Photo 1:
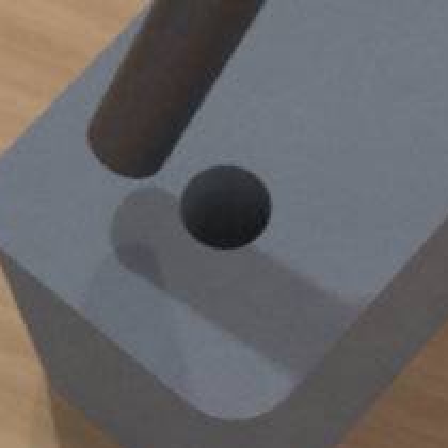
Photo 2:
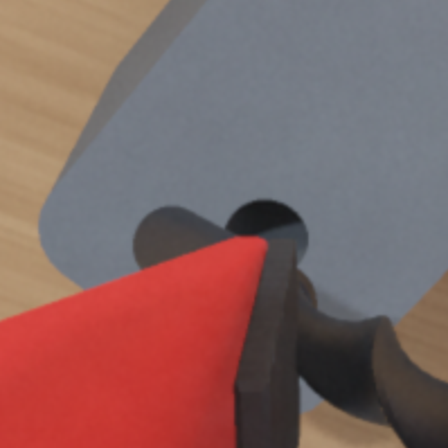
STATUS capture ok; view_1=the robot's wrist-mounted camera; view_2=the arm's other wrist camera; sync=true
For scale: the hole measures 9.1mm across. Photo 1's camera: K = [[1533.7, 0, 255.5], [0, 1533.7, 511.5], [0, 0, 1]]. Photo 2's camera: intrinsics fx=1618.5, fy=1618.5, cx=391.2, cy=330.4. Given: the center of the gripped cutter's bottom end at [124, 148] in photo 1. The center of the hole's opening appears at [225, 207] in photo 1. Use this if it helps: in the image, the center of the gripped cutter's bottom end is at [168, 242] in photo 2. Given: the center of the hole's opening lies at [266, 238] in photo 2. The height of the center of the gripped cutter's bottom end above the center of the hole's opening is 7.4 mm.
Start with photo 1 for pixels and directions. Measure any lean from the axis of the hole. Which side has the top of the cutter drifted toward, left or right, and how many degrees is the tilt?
Right, 25.3°
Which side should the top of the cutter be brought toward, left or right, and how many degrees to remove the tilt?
Left, 25.3°
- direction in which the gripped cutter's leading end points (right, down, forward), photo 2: [-0.41, -0.23, 0.88]
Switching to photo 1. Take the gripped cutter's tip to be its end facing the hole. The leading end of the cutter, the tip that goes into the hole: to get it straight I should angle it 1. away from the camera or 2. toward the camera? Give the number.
1
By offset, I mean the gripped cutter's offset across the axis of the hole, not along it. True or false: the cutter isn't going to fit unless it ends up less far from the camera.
True
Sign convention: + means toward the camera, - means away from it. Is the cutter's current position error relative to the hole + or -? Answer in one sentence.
The error is -.
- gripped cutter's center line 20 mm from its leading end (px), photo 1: [205, 8]
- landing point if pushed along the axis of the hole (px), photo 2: [176, 216]
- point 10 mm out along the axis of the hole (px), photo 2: [259, 276]
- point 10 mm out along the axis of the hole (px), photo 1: [223, 161]
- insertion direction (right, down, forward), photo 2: [0.00, -0.44, 0.90]
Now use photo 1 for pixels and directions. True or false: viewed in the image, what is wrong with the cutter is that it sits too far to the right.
False
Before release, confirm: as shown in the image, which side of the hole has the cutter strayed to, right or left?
Left
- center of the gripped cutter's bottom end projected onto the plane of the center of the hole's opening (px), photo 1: [130, 182]
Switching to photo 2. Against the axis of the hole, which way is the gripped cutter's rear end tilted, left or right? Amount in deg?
right, 20.2 degrees
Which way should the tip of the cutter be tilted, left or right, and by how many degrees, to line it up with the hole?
Right, 20.2 degrees
